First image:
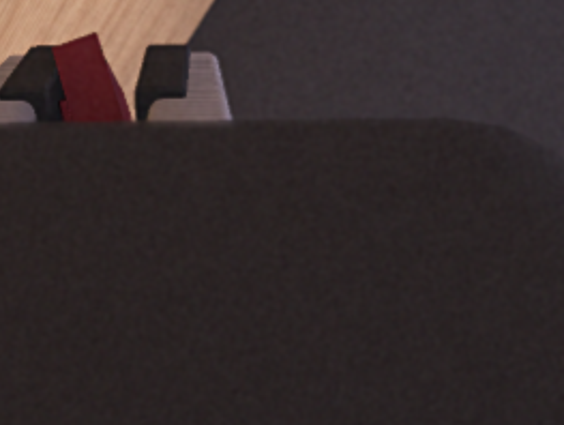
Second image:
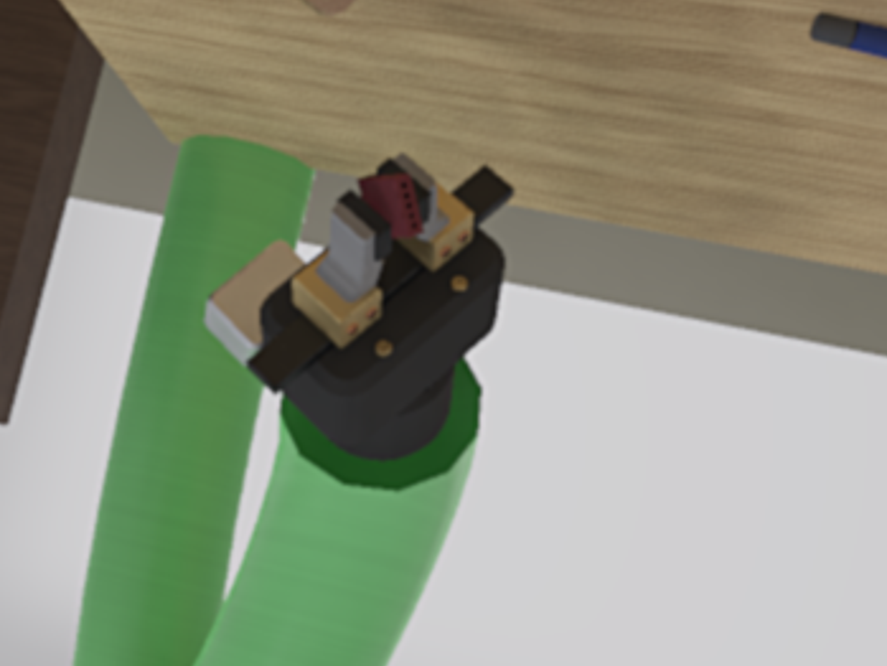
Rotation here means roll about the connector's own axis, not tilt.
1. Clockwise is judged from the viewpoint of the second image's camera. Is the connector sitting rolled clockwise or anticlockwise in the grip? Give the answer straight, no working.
clockwise

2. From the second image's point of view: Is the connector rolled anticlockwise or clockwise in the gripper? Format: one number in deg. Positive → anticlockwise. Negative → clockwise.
-20

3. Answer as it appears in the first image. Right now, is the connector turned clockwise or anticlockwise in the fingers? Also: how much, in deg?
anticlockwise, 20°
